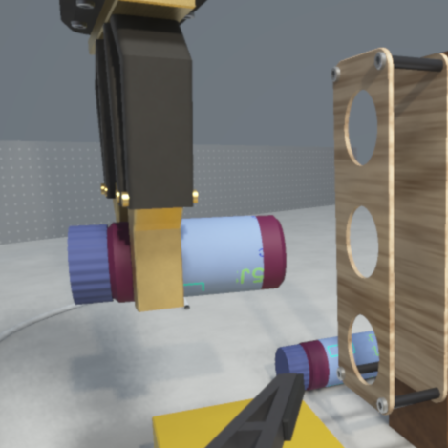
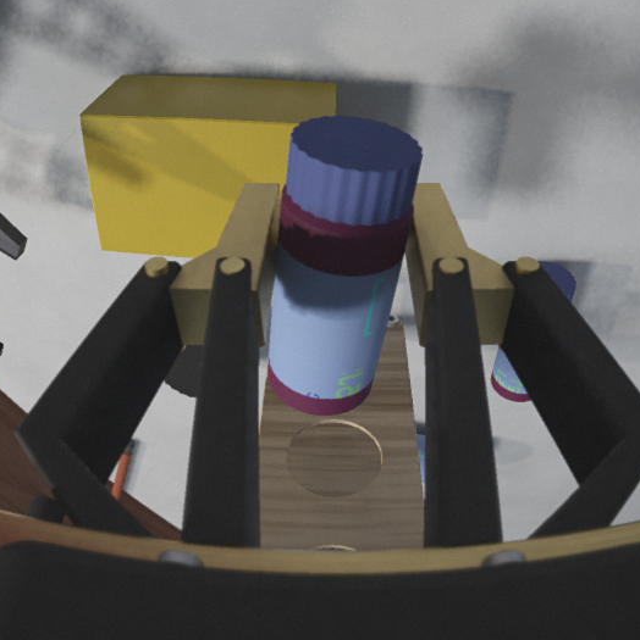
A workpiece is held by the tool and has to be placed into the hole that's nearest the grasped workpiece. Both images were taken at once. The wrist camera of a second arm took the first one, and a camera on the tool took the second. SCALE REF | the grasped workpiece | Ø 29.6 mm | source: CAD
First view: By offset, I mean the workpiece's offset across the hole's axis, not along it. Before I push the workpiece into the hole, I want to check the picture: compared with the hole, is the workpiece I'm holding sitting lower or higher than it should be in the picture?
lower
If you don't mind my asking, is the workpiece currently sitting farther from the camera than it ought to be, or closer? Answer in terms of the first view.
closer
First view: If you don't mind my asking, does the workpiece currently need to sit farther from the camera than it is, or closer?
farther
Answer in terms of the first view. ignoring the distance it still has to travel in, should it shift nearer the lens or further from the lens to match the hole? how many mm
further from the lens, 4.6 mm
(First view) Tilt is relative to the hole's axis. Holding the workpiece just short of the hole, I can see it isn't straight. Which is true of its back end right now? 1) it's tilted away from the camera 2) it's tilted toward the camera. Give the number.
1
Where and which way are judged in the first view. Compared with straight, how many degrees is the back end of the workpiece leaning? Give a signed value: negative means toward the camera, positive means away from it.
+6°
